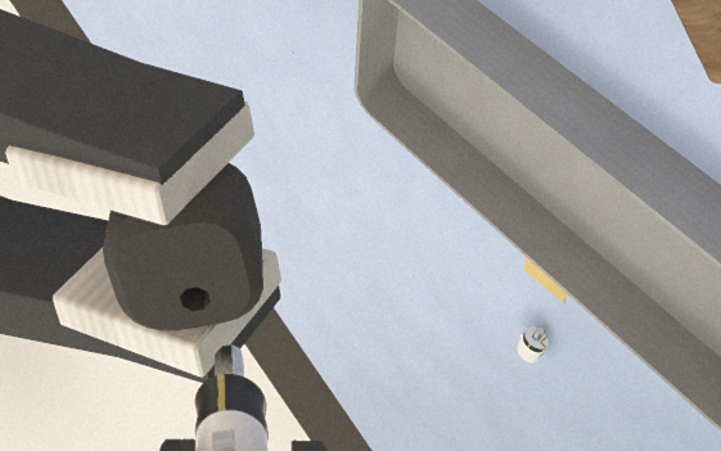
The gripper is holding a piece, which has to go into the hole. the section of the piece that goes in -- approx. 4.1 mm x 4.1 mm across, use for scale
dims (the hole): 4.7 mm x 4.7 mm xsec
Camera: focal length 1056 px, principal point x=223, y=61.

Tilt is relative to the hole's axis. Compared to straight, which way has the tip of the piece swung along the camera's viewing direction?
Toward the camera
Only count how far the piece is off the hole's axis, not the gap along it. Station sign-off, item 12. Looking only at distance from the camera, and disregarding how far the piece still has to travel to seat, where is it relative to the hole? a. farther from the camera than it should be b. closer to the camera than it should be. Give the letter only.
b
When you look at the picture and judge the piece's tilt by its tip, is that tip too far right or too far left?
The tip is too far left.
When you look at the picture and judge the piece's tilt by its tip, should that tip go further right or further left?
The tip should go further right.
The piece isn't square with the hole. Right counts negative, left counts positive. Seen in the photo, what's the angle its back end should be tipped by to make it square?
2°
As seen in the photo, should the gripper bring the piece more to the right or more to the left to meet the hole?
It should bring it more to the left.
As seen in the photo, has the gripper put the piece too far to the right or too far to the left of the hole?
It has put it too far to the right.
